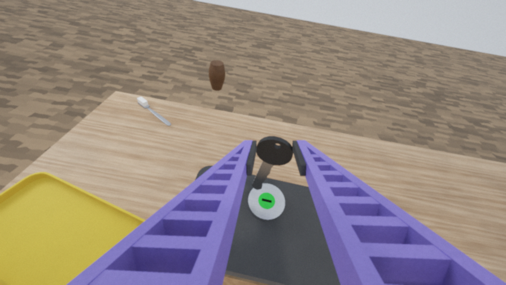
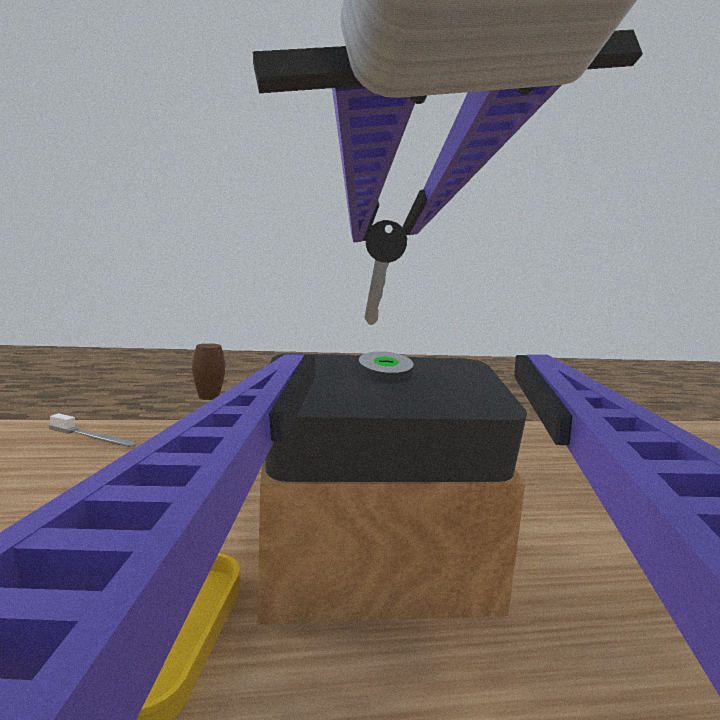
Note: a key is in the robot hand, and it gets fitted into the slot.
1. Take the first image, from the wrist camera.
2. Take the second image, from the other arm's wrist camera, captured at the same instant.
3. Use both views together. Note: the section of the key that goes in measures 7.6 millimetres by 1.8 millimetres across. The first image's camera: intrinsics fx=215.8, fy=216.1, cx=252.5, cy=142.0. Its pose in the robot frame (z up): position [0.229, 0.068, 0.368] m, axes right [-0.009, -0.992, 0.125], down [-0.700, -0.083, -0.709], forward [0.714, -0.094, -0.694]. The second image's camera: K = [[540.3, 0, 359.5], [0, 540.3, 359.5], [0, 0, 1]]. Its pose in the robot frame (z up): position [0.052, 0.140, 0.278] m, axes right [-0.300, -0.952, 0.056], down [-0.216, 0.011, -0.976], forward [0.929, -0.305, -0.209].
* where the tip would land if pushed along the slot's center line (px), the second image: (367, 361)

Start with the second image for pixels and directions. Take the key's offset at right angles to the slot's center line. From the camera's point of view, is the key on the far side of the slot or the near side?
The near side

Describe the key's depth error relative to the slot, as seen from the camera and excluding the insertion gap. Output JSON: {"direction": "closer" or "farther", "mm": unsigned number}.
{"direction": "closer", "mm": 3}
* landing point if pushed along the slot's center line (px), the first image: (253, 199)

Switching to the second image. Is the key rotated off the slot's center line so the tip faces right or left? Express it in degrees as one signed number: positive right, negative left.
-5

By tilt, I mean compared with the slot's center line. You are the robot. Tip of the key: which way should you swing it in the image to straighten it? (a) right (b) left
a
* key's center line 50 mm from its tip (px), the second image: (388, 227)
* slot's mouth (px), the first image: (266, 200)
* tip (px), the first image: (256, 188)
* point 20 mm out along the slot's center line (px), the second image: (389, 326)
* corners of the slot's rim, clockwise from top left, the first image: (262, 198), (271, 200), (271, 202), (261, 200)

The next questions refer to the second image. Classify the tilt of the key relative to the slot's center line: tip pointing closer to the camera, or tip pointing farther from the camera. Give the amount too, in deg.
closer, 8°

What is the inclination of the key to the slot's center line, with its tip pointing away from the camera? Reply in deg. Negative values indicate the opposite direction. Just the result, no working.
-8
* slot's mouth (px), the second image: (386, 361)
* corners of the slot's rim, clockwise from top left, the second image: (378, 360), (393, 360), (393, 362), (379, 362)
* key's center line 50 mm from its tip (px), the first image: (278, 143)

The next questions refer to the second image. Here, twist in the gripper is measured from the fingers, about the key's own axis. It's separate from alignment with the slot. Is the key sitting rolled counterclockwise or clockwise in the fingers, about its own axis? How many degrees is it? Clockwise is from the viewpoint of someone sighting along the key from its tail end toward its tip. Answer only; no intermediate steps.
clockwise, 12°
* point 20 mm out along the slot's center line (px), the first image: (270, 190)
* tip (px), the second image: (370, 324)
